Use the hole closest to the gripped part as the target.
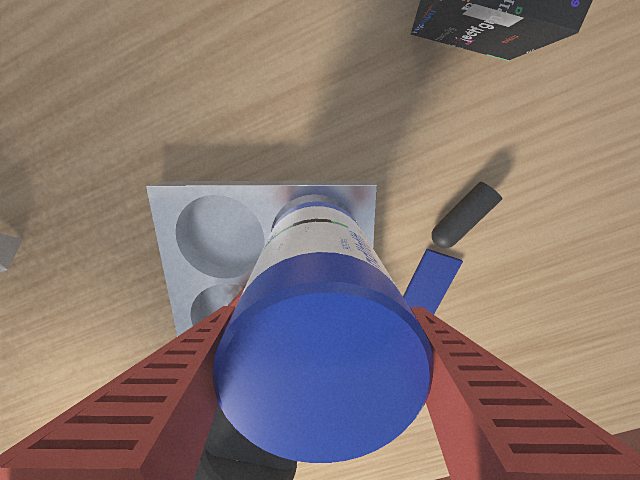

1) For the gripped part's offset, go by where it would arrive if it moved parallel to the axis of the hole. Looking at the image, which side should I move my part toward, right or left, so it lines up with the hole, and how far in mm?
Left, 1.3 mm
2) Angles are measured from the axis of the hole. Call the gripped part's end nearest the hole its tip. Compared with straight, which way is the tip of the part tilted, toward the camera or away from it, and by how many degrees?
Away from the camera, 2°
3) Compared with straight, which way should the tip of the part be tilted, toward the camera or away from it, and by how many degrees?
Toward the camera, 2°
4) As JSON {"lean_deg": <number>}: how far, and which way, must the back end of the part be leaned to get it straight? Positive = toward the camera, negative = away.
{"lean_deg": -2}
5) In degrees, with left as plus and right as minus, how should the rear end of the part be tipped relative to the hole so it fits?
+2°
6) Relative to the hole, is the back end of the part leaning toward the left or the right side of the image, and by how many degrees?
Toward the right side, 2 degrees
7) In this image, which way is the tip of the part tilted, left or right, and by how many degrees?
Left, 2 degrees
